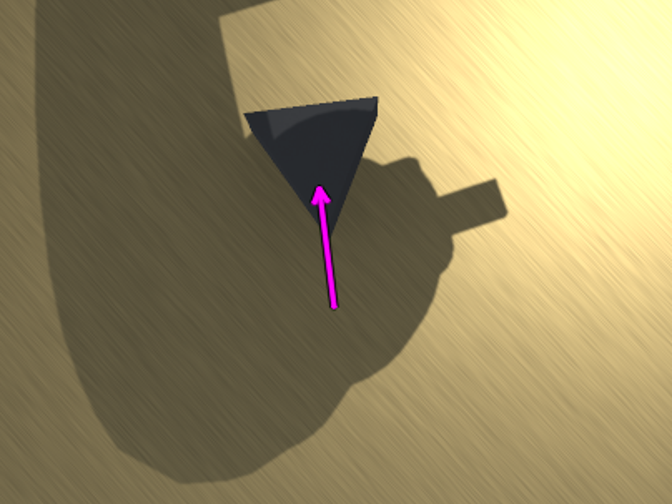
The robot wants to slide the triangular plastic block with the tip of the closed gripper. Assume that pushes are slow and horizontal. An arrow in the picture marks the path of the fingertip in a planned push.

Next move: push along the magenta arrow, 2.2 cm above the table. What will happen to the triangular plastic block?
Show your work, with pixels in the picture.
The push goes from [334, 306] to [319, 188].
In the picture, it goes mostly up.
The center of mass is at [317, 154].
The push's line passes through the center of mass.
Pushing up, through the center of mass, slides it with almost no turn.
Answer: It slides along with almost no turn.
